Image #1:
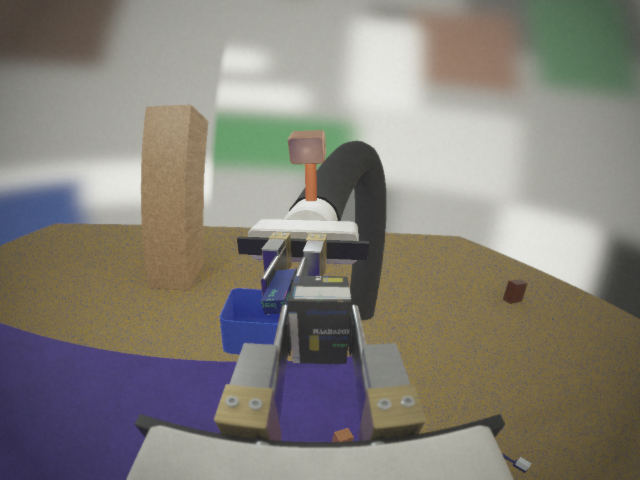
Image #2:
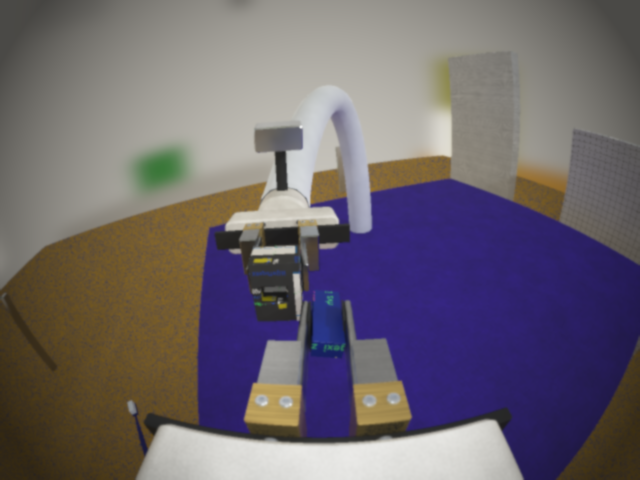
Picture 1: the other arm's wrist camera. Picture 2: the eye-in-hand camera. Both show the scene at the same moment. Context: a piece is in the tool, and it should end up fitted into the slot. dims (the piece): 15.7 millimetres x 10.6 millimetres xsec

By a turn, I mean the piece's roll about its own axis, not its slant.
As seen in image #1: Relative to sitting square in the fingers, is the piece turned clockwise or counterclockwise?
counterclockwise
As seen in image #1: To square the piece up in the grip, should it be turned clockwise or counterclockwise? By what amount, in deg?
clockwise, 8°
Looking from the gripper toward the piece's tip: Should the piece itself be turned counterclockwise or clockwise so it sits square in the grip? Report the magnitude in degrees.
counterclockwise, 8°
